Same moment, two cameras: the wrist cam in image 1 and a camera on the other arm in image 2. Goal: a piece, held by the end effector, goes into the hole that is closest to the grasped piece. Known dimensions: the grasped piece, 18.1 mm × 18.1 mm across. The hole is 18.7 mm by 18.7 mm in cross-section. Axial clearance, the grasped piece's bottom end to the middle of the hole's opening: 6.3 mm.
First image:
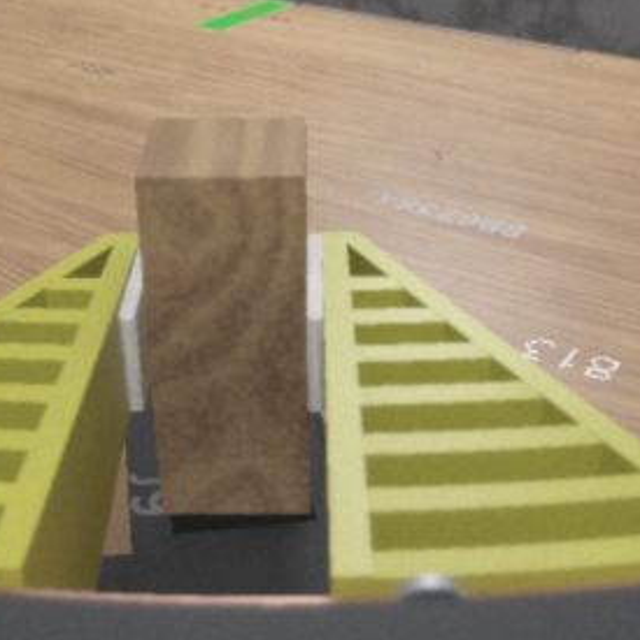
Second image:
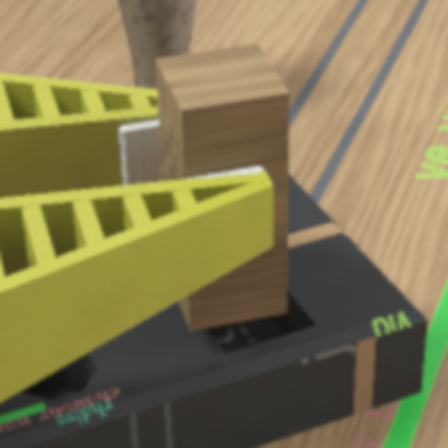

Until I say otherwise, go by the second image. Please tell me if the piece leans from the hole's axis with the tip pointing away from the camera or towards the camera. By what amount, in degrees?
0°

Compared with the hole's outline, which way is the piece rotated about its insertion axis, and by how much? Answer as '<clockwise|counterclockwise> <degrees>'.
clockwise 10

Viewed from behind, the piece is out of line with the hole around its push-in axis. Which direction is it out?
Clockwise

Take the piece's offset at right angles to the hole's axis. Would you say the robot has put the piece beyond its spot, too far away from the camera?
No

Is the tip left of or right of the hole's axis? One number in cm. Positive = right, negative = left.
-0.44

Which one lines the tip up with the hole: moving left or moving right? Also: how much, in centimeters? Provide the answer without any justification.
0.44 cm right

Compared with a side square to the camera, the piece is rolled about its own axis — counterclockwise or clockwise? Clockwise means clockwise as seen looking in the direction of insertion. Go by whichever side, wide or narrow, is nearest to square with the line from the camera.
counterclockwise
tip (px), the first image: (239, 470)
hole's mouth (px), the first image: (237, 484)
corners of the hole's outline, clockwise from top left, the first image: (163, 451), (294, 439), (317, 520), (173, 534)
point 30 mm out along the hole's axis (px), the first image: (227, 295)
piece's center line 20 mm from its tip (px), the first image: (233, 341)
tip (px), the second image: (225, 292)
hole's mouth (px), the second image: (249, 311)
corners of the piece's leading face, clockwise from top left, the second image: (166, 272), (258, 255), (287, 312), (190, 330)
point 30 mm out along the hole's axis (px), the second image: (248, 178)
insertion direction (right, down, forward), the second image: [0.07, 0.81, 0.58]
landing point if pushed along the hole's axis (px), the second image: (225, 318)
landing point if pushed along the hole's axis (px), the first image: (241, 507)

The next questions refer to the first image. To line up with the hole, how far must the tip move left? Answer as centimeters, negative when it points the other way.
0.05
